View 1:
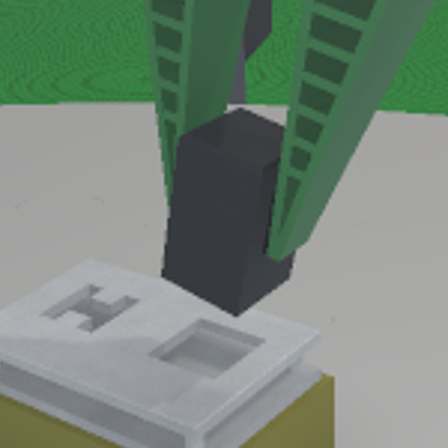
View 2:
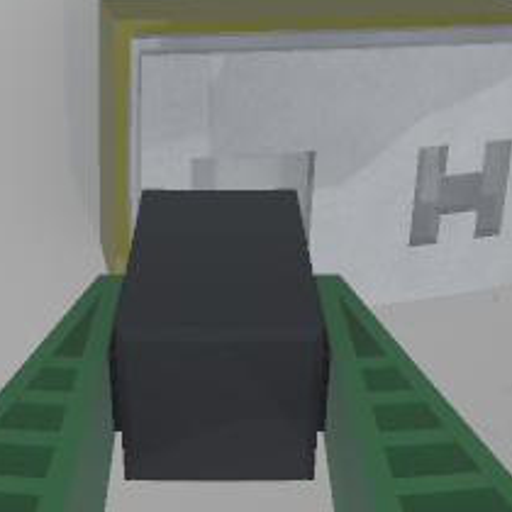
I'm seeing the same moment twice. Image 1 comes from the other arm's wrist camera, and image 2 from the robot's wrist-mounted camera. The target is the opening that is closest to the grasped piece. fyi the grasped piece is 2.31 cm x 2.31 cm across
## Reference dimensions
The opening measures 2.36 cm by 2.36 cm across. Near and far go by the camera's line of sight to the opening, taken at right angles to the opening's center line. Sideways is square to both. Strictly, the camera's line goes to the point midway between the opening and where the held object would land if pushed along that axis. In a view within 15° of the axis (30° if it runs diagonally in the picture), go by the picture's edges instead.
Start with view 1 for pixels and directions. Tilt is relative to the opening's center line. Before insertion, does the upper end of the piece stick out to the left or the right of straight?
right
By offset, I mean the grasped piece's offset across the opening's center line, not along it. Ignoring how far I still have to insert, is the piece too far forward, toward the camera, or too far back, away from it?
It's too far forward.
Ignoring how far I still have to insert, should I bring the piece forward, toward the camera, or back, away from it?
I should bring it back.
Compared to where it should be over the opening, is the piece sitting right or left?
right
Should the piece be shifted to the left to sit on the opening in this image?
Yes
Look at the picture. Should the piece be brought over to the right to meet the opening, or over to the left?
left
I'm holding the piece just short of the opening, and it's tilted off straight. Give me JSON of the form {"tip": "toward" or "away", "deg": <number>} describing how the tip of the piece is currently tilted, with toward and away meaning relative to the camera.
{"tip": "away", "deg": 8}
